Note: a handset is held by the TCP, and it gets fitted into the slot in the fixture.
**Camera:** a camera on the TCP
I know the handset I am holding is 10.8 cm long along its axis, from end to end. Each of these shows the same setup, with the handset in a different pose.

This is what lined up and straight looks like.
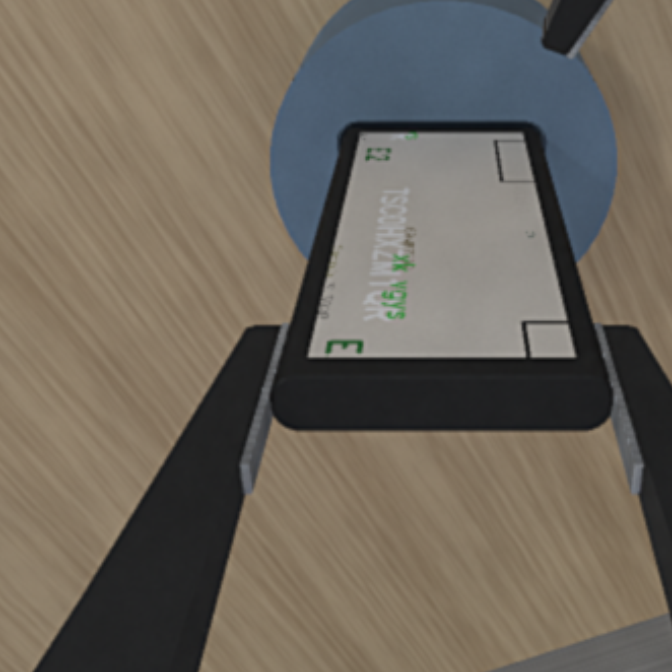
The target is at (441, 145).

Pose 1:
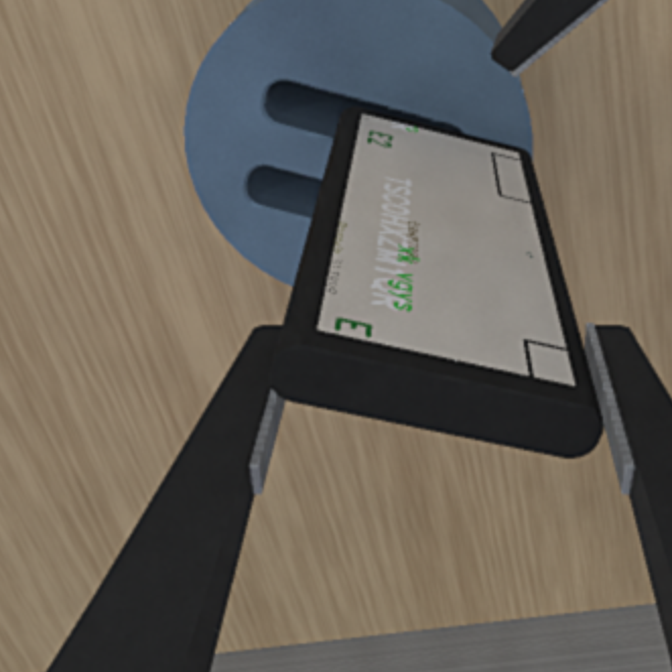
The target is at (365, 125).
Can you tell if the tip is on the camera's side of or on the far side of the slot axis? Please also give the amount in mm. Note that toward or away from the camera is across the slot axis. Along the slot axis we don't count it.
2.2 mm to the far side
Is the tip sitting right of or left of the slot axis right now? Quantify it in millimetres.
19.3 mm right
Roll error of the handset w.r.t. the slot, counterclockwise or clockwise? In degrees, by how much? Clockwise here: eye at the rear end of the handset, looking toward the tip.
1 degree counterclockwise
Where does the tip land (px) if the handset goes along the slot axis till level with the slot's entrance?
(435, 143)
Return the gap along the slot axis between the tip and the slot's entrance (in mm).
1.9

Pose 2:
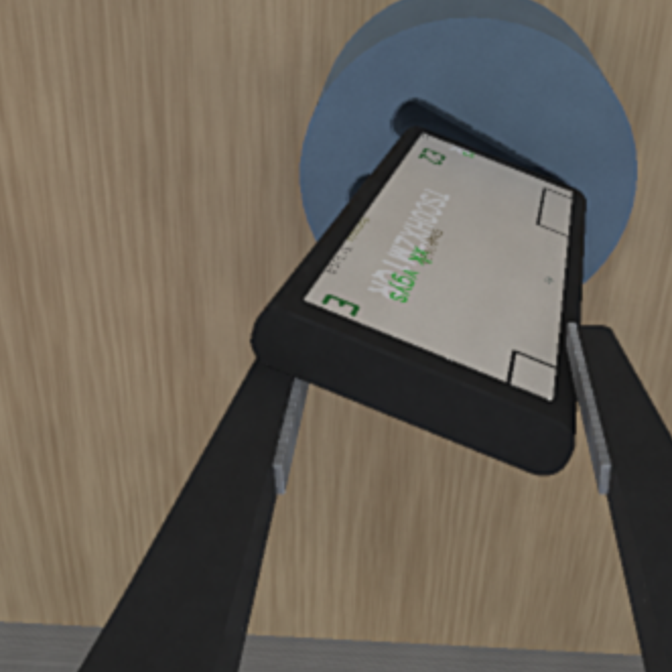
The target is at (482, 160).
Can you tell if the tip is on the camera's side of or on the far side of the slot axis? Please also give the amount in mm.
1.7 mm to the far side
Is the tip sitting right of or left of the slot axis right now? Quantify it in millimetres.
1.9 mm right
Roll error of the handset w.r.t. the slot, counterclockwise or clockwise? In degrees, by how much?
12 degrees counterclockwise
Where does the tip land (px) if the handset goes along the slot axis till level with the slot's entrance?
(490, 165)
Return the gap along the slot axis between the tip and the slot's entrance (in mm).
6.8

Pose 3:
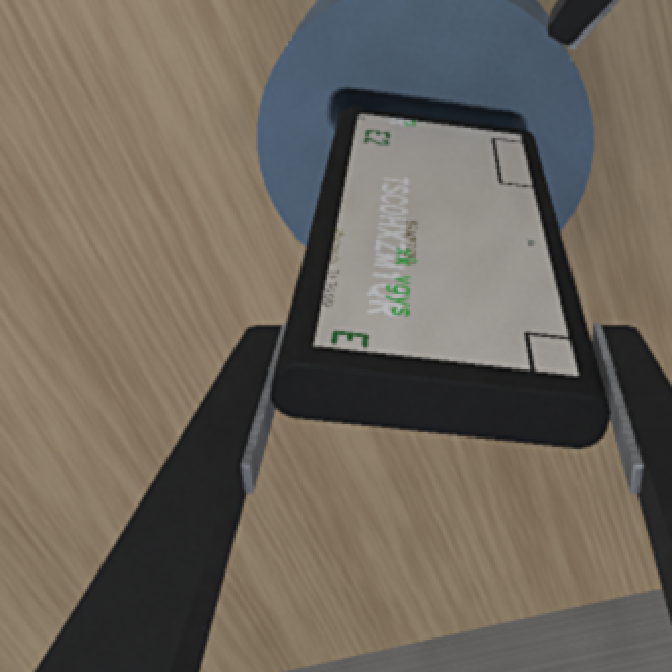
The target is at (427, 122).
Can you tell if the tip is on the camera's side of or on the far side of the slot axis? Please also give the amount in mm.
0.3 mm to the far side
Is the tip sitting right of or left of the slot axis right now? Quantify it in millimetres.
2.5 mm right
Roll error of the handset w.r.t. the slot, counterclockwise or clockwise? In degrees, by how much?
0 degrees
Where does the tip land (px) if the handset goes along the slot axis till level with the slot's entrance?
(437, 123)
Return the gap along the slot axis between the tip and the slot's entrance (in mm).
9.8

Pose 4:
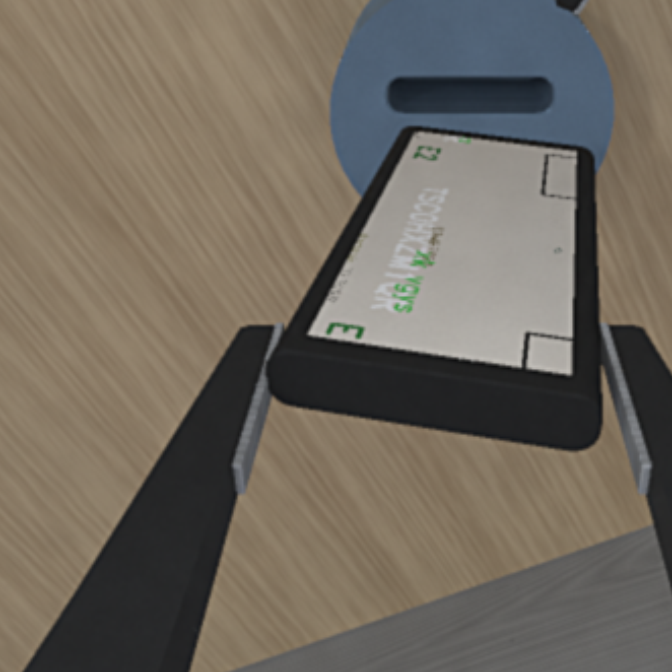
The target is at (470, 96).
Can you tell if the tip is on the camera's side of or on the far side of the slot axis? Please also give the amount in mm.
1.8 mm to the camera's side
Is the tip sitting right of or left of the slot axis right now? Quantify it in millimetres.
5.0 mm right
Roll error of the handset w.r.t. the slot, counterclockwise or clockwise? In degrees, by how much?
4 degrees clockwise
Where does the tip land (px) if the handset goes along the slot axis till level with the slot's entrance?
(485, 88)
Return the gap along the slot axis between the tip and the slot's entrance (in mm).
56.5

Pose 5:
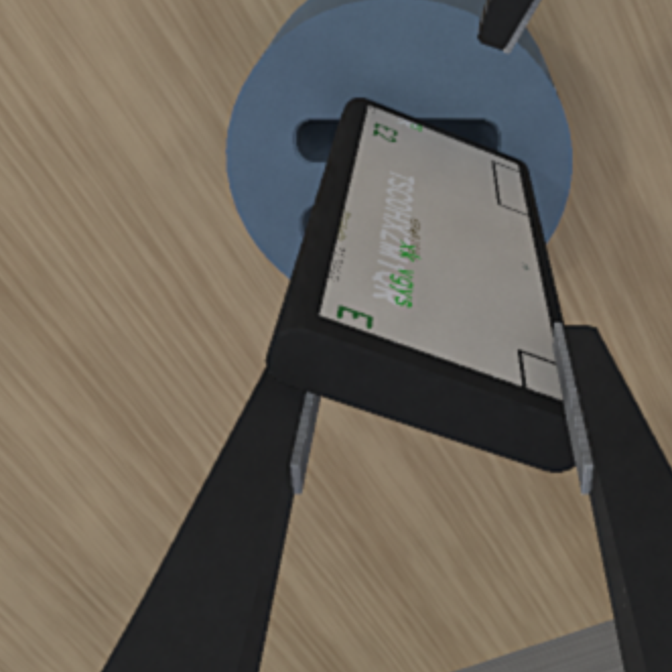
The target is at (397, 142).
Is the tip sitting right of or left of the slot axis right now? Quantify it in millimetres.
10.5 mm right
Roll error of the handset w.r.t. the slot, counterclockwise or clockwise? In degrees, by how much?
23 degrees clockwise
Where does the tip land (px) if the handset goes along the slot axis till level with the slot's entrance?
(436, 144)
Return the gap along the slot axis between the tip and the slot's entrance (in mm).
1.3

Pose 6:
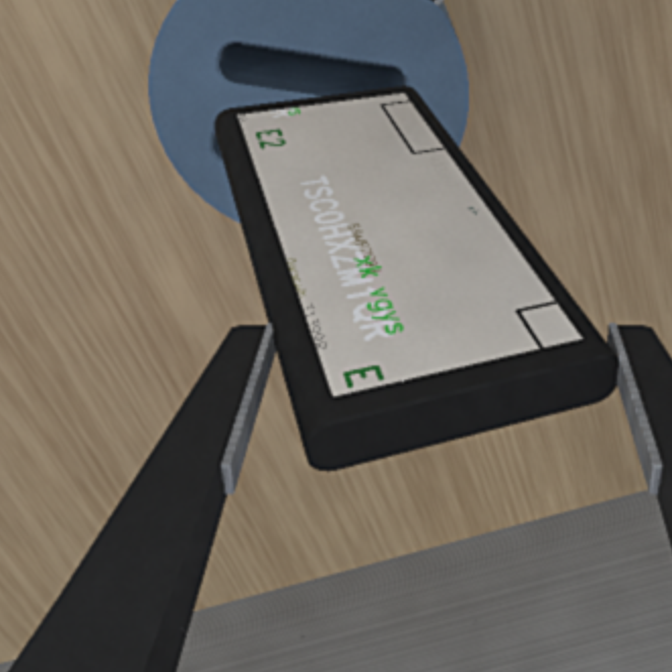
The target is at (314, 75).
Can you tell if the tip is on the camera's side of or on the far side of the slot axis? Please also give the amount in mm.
2.1 mm to the camera's side
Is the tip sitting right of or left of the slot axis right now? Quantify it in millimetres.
2.7 mm right
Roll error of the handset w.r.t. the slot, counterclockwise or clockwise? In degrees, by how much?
11 degrees counterclockwise
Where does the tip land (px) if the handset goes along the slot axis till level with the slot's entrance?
(324, 70)
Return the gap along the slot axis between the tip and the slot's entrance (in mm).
35.8

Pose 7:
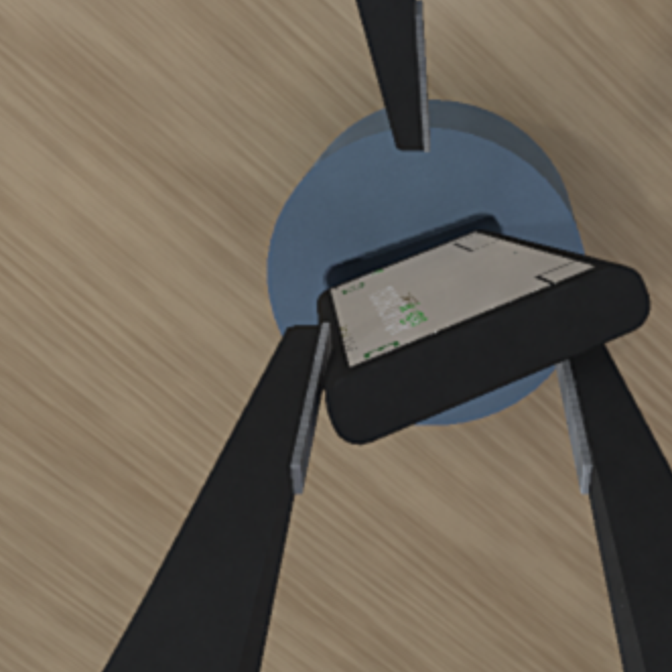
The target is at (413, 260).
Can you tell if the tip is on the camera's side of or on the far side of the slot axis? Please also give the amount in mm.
0.2 mm to the far side
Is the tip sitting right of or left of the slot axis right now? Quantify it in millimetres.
0.1 mm right
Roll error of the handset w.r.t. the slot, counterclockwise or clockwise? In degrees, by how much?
1 degree clockwise
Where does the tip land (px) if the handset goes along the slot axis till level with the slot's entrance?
(413, 260)
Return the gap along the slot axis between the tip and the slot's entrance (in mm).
13.3
